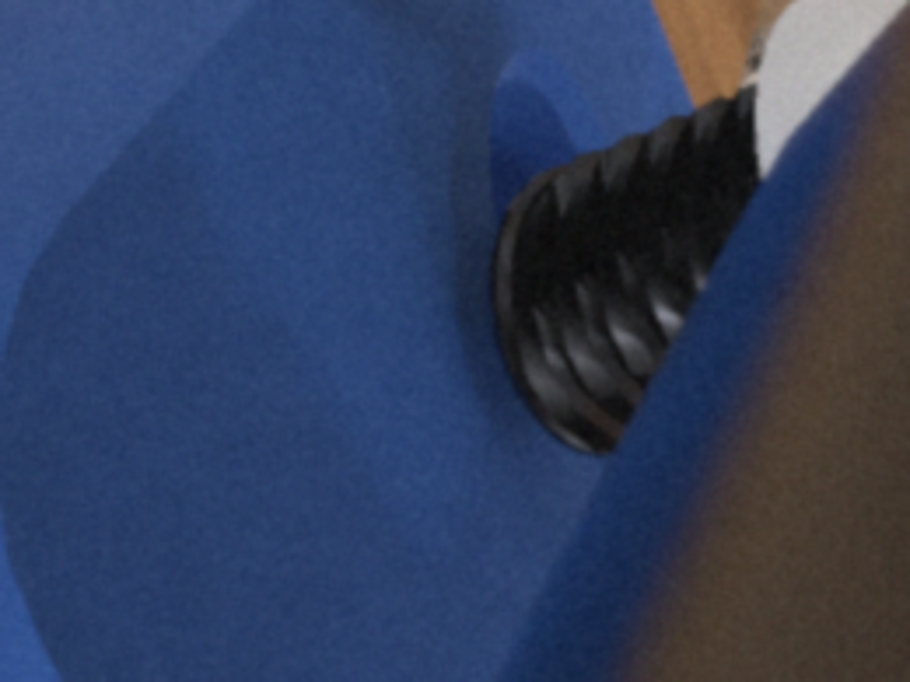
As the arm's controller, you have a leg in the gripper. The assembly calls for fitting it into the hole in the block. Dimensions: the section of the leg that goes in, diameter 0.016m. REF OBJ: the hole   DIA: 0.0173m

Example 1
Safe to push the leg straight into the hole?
No. Swing the leg's rear end 4 degrees down in the image and 16 degrees farther from the camera, pivoting on its tip. Shift the leg 5 mm up in the image and 11 mm farther from the camera. Then guide it straight in.

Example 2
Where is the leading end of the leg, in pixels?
(585, 309)

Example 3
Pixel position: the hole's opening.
(565, 212)

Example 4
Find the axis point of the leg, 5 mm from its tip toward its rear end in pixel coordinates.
(665, 277)

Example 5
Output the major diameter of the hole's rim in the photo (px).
294

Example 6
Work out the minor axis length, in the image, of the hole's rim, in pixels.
110

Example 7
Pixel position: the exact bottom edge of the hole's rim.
(596, 358)

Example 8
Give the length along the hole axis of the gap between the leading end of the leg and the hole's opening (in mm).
4

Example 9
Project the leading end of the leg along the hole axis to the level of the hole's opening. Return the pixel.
(512, 333)

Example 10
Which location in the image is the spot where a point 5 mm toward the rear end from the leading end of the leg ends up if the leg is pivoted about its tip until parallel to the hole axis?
(679, 279)
